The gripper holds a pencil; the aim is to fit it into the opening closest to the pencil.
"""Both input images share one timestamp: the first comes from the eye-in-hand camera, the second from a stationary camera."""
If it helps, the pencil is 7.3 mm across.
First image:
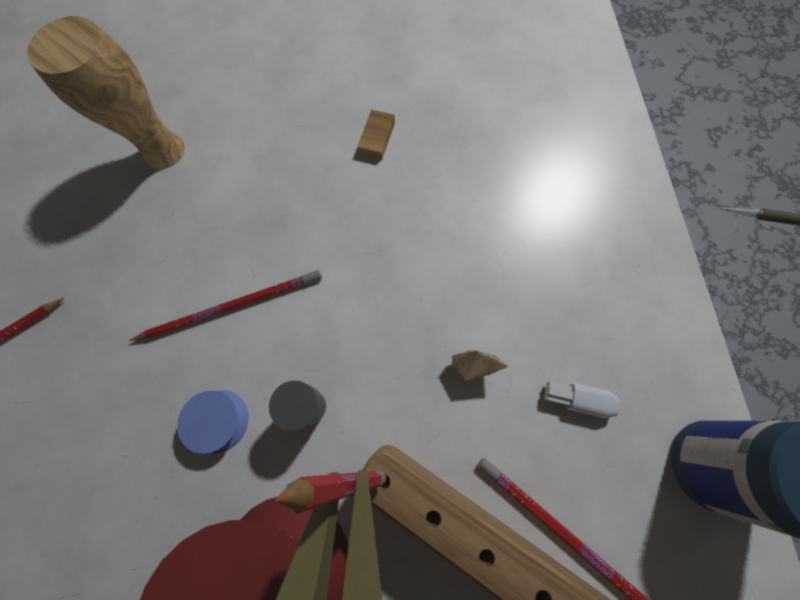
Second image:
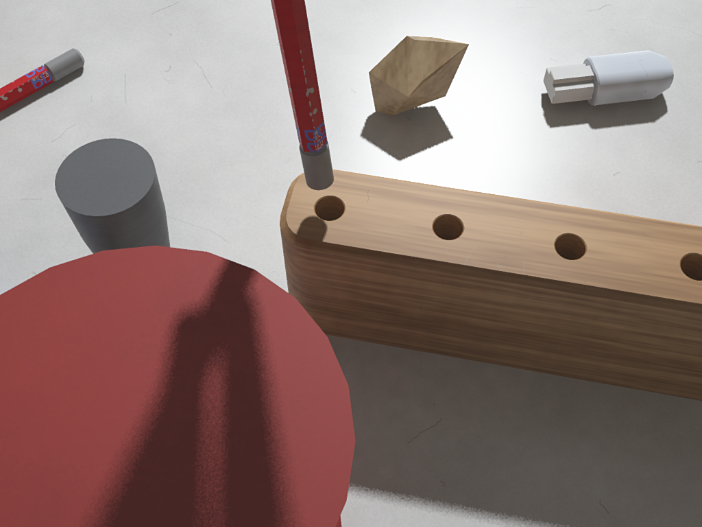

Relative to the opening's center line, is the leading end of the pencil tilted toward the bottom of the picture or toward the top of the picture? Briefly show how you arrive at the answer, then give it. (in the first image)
Leading end at [379, 478]
50 mm back along its center line: [362, 481]
If it were straight, that would be at [369, 497]
The difference has a component of 15.2 px toward the top of the picture
At about 2.77 px/mm, that's 15.2 / 2.77 = 5.5 mm
Its rear end leans asin(5.5 / 50) = 6° that way, so its leading end points toward the bottom of the picture
So: down
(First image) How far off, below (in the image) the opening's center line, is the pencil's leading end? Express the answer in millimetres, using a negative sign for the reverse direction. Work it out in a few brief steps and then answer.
Leading end at [379, 478], opening at [382, 482]
Gap along the axis ≈ 8.1 mm
Pushed straight in, it lands at [380, 476]
Its miss has a component of 5.9 px toward the top of the picture
Scale that way ≈ 2.05 px/mm
Offset = 5.9 / 2.05 = 2.9 mm
So: -2.9
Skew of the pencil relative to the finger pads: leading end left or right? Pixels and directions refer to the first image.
right
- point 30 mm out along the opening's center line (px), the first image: [377, 492]
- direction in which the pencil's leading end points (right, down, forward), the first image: [0.08, 0.38, 0.92]
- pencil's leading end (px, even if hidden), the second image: [320, 182]
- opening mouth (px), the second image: [329, 208]
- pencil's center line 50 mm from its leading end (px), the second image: [291, 20]
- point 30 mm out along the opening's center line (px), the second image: [326, 131]
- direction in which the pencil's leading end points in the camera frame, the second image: [0.09, 0.60, 0.79]
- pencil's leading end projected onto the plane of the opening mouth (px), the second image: [321, 201]
